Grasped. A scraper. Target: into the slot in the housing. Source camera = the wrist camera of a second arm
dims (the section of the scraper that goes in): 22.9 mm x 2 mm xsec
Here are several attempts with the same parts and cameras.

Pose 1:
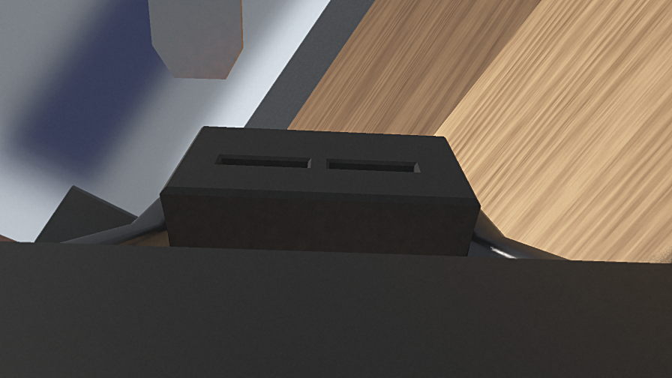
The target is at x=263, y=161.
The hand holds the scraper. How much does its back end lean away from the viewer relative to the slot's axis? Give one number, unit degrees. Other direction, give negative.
17.6
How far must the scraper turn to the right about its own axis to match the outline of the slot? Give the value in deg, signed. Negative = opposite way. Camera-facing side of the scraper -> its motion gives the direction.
1.6
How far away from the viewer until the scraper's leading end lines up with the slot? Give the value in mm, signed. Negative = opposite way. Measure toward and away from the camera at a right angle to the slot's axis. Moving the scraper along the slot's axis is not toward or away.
-8.0
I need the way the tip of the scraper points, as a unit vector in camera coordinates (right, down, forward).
[-0.03, 0.96, 0.27]
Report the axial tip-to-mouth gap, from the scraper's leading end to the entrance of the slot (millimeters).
21.7

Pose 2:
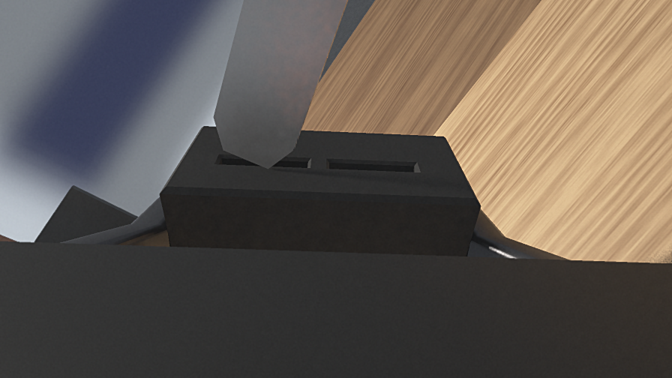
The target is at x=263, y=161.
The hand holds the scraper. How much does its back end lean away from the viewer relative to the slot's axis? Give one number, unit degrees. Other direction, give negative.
4.0
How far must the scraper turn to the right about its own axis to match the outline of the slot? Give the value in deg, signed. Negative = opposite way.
10.8
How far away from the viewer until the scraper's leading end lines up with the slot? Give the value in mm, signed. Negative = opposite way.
2.2
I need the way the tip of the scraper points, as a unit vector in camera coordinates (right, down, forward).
[-0.36, 0.84, 0.40]
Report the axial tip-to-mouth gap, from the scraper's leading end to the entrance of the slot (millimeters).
2.1

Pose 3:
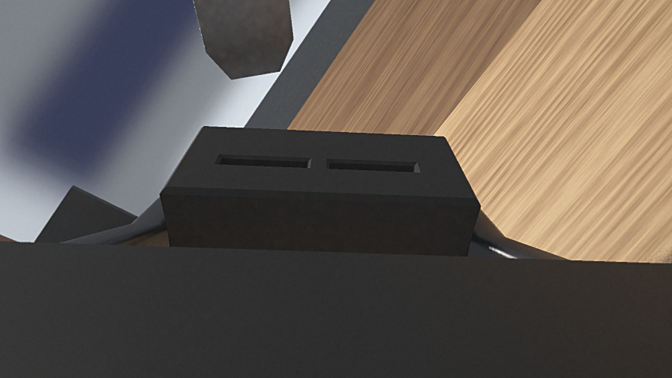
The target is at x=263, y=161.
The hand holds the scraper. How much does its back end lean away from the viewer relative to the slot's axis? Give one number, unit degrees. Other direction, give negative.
1.3
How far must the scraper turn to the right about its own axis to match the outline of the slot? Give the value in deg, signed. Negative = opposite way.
-18.9
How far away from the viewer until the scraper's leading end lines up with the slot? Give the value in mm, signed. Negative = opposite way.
-8.0
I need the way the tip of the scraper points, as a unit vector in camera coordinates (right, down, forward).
[0.07, 0.83, 0.55]
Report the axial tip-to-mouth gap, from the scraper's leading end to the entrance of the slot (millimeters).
22.1

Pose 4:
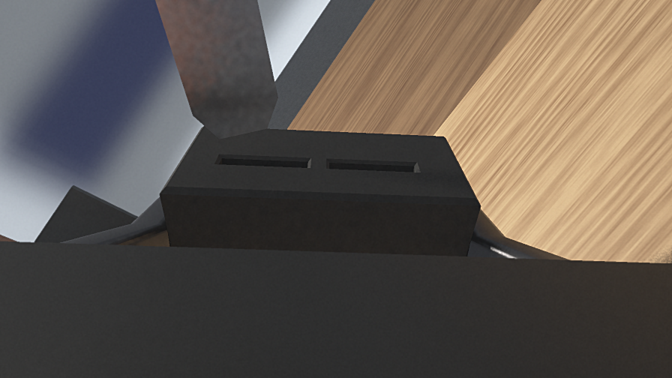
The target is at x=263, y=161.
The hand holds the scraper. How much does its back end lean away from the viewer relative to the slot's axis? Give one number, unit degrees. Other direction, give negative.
6.7
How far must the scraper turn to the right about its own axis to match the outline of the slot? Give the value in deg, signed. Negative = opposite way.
-14.9
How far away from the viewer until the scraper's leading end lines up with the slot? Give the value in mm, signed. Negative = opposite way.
-2.8
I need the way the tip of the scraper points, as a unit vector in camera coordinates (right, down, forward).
[0.14, 0.87, 0.48]
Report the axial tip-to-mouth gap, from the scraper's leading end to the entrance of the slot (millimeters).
7.6

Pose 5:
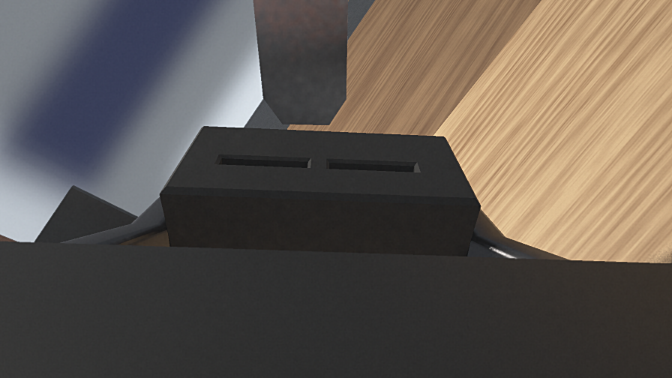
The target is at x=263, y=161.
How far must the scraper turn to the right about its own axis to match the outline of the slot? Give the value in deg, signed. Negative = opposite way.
2.9
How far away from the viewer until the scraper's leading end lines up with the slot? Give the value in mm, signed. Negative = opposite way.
-4.8
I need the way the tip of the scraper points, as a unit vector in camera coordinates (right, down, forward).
[0.00, 0.83, 0.55]
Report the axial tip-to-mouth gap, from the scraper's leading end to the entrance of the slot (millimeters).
9.2

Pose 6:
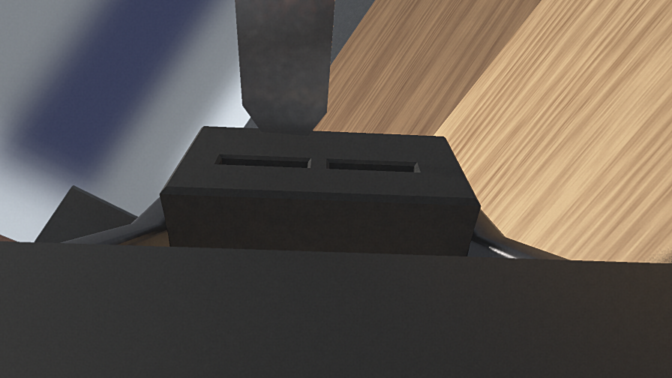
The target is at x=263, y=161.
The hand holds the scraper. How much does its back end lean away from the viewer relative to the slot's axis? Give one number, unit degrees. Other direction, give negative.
-4.9
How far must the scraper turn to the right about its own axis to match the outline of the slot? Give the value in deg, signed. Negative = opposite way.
1.8
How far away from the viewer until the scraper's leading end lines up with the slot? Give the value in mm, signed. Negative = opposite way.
-3.1
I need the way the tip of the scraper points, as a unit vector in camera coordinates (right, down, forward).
[-0.08, 0.78, 0.62]
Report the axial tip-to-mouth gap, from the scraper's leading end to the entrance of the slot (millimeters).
7.2

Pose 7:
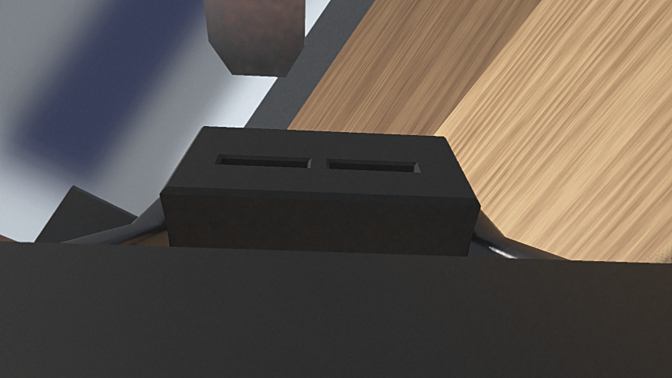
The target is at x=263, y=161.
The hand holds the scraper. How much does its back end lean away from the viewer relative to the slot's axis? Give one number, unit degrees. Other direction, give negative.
0.0
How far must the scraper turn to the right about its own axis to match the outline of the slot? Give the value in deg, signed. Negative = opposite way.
0.0
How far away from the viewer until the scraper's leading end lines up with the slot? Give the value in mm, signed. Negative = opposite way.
0.0
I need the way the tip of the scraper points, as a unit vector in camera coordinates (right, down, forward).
[-0.05, 0.83, 0.55]
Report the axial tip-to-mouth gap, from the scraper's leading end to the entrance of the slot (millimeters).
24.7
